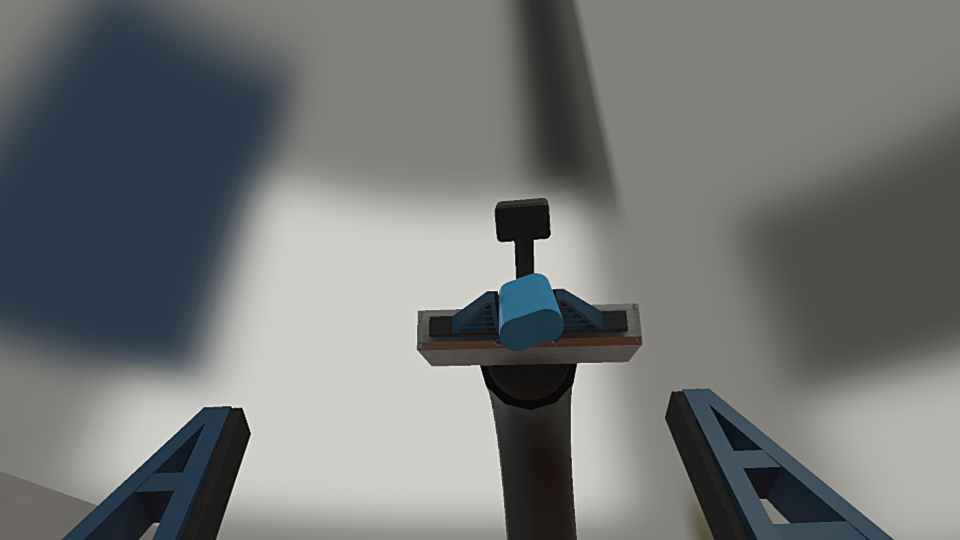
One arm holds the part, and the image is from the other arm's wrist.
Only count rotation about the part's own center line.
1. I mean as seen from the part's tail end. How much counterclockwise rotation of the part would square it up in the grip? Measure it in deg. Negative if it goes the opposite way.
16

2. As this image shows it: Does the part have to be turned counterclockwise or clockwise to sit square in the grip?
Clockwise

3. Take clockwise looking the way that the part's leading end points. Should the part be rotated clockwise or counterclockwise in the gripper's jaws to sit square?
Counterclockwise
